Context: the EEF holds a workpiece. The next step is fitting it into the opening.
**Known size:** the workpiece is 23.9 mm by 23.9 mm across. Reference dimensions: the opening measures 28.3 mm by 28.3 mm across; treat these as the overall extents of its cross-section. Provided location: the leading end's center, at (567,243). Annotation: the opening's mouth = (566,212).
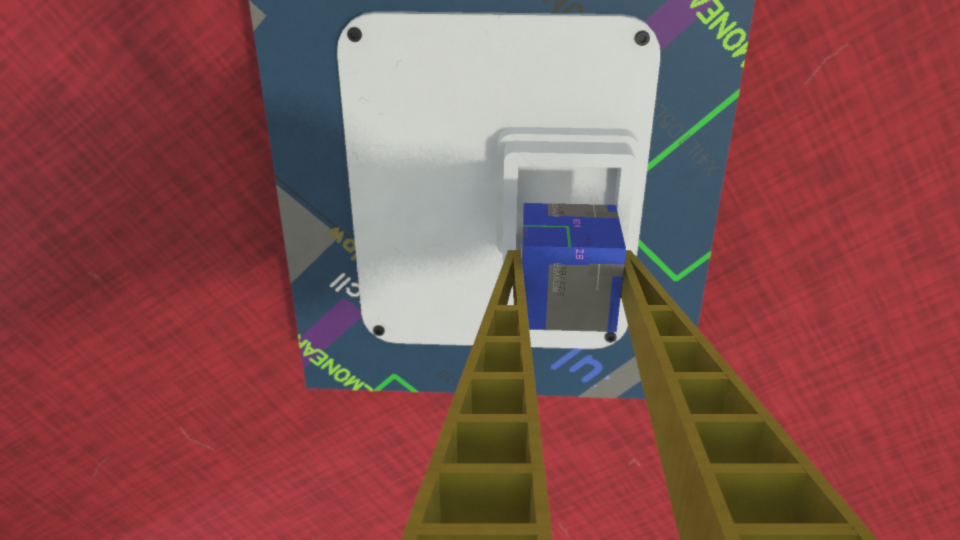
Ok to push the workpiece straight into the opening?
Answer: Yes. It's lined up and straight, so guide it straight in.

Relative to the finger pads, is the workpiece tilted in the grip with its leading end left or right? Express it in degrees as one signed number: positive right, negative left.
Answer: 2.7

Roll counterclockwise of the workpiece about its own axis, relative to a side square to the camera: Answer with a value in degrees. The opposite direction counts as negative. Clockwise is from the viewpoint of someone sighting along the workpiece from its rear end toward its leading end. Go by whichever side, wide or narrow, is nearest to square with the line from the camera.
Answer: -8.2
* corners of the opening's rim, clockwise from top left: (518,165), (621,167), (612,257), (515,254)
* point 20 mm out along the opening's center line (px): (570,247)
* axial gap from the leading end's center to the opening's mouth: 16.2 mm
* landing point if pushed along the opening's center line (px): (564,216)
